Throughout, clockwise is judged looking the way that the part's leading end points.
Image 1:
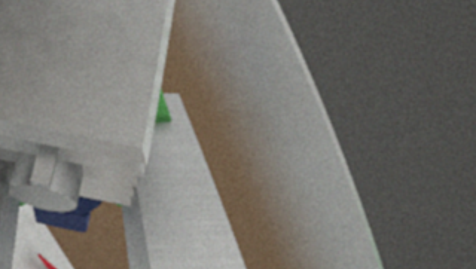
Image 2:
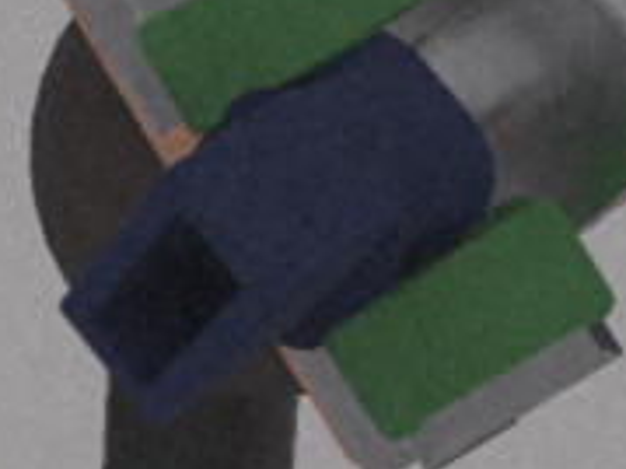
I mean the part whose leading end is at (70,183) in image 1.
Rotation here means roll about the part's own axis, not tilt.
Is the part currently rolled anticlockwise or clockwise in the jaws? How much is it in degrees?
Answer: 13° clockwise

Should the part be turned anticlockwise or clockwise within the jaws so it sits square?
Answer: anticlockwise
